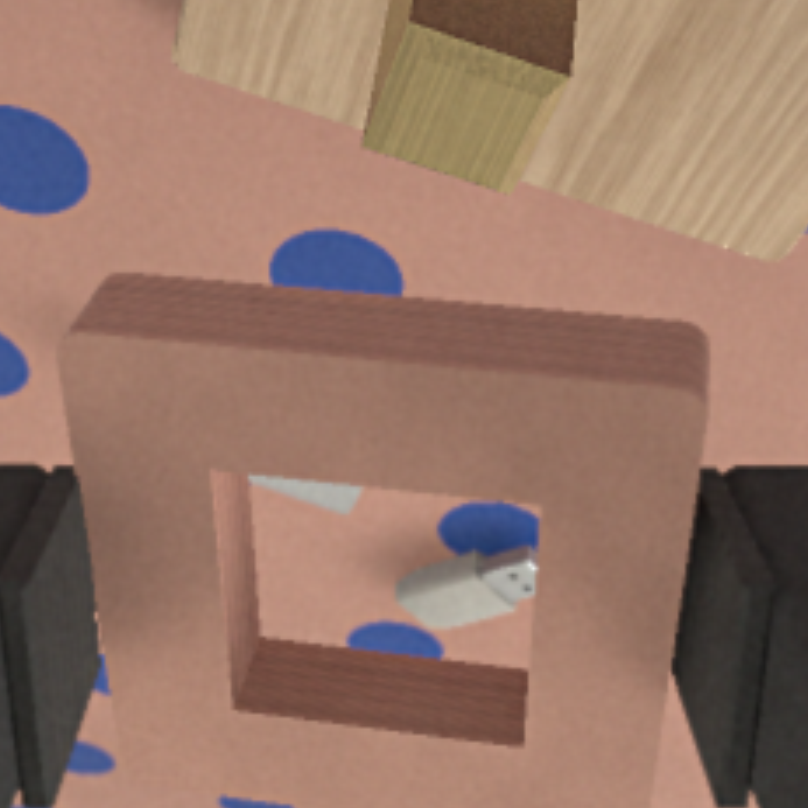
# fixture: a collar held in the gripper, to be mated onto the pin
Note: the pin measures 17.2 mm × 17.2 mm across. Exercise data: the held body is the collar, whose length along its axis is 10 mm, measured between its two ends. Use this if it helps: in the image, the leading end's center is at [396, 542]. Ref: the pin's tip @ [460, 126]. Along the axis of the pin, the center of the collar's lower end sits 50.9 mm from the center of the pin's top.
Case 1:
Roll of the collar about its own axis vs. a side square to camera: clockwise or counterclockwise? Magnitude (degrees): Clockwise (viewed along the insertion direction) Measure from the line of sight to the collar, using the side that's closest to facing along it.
13° counterclockwise
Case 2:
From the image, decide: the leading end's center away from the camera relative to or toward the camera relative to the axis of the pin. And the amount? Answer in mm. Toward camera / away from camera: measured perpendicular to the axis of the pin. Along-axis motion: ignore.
1.9 mm away
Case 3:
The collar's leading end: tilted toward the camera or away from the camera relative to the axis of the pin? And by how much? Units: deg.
18° away
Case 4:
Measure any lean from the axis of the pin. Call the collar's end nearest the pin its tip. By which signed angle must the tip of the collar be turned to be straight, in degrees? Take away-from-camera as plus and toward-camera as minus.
-18°
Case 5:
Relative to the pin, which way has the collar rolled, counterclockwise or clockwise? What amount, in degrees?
20° counterclockwise
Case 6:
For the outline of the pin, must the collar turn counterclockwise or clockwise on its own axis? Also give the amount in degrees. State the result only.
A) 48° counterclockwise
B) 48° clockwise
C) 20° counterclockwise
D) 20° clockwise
D
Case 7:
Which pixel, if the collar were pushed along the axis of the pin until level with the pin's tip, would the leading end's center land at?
[455, 140]
